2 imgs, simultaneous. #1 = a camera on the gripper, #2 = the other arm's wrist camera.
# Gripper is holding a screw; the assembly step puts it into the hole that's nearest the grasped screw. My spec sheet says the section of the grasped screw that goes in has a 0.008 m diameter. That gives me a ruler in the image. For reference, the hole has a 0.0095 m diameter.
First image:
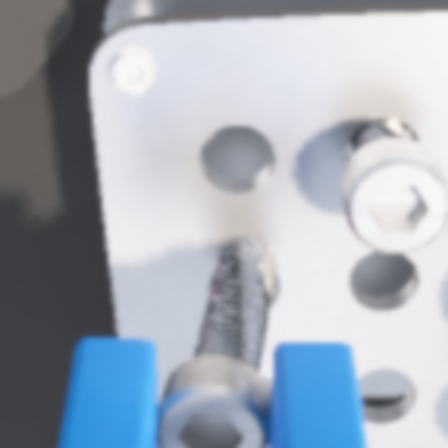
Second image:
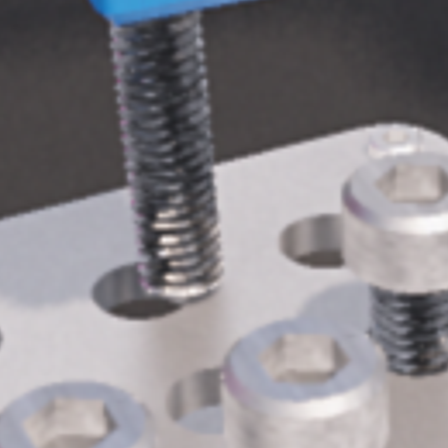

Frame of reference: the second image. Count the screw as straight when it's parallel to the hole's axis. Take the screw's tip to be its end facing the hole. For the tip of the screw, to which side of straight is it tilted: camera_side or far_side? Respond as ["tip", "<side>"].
["tip", "camera_side"]
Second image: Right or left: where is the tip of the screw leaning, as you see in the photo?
right
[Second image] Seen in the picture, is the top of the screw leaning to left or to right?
left
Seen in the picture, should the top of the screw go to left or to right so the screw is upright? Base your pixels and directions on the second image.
right
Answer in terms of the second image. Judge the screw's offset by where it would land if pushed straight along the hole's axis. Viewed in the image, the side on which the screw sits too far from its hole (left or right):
Right
